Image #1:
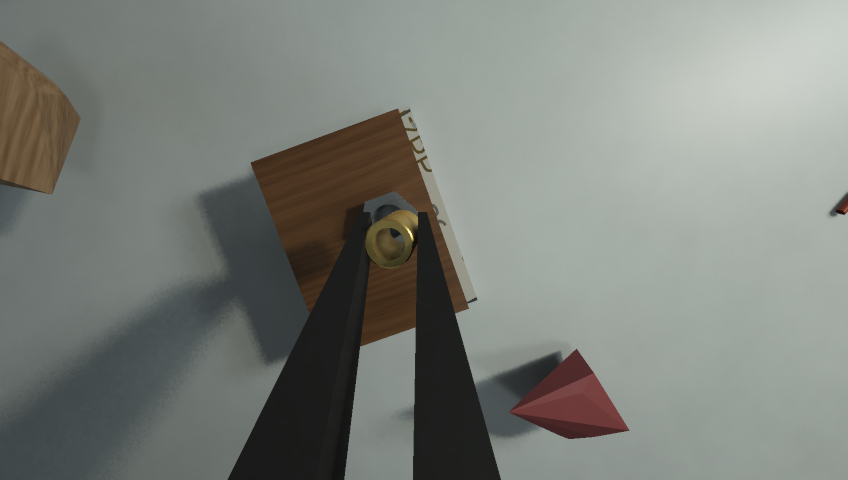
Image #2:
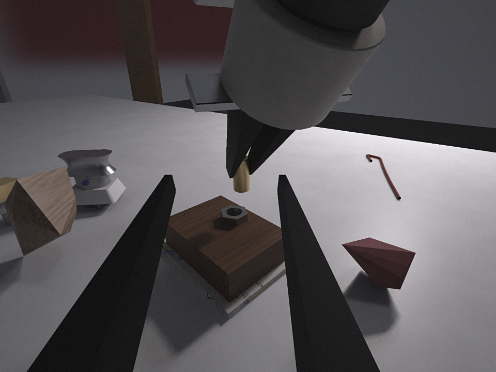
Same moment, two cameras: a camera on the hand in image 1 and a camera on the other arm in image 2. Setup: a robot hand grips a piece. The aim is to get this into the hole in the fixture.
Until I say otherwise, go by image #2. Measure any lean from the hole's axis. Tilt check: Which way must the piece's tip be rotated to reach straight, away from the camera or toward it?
The tip must be rotated 5° toward the camera.

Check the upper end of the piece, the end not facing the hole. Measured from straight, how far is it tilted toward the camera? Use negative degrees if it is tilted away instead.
5°

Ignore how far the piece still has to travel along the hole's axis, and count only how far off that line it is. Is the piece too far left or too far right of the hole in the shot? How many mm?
Right, 7.2 mm

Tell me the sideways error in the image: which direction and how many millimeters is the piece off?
Right, 7.2 mm

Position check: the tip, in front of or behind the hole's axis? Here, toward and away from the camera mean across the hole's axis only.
behind
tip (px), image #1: (402, 229)
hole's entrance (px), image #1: (388, 221)
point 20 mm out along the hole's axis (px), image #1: (383, 224)
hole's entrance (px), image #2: (234, 211)
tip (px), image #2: (241, 188)
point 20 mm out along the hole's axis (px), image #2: (233, 192)
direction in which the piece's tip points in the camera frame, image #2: [0.04, 0.85, 0.52]
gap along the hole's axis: 23.1 mm
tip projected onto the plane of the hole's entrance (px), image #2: (241, 210)
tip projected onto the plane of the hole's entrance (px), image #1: (405, 225)

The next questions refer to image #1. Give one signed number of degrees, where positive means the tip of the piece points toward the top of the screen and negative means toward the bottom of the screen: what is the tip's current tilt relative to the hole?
4

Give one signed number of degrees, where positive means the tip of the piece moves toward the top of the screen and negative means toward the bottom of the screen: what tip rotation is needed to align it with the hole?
-4
